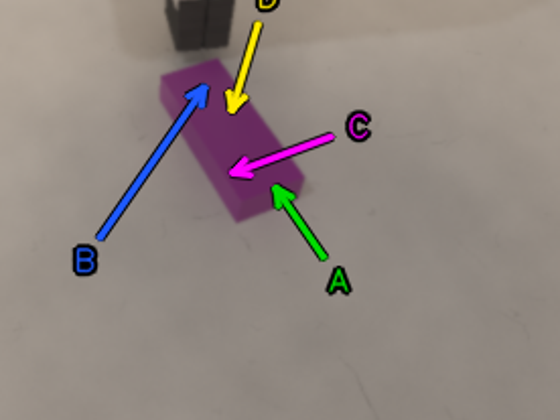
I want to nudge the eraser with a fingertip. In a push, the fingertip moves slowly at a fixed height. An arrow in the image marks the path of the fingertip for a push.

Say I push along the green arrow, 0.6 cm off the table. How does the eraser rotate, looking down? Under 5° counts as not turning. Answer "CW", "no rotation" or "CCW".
no rotation
